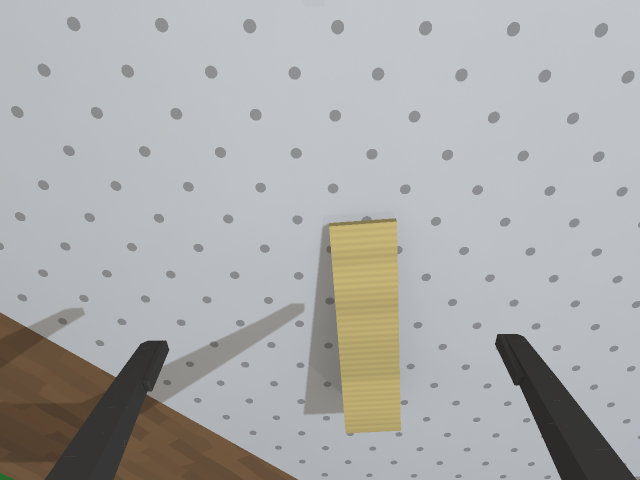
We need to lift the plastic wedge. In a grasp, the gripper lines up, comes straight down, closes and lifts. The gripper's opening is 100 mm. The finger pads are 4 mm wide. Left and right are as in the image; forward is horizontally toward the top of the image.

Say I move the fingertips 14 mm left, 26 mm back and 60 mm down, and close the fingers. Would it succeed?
No

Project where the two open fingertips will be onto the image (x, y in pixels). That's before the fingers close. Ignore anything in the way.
[188, 290] and [405, 285]
